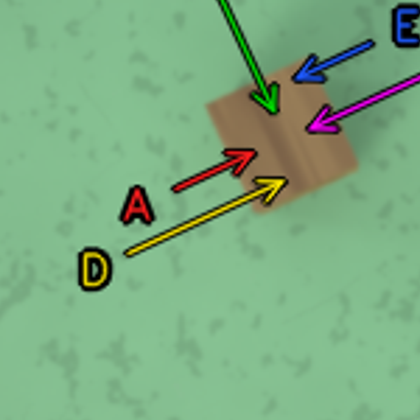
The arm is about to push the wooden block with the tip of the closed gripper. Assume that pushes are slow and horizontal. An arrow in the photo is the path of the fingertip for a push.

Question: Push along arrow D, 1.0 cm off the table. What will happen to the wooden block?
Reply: It slides, and turns counterclockwise by about 30° (seen from above).
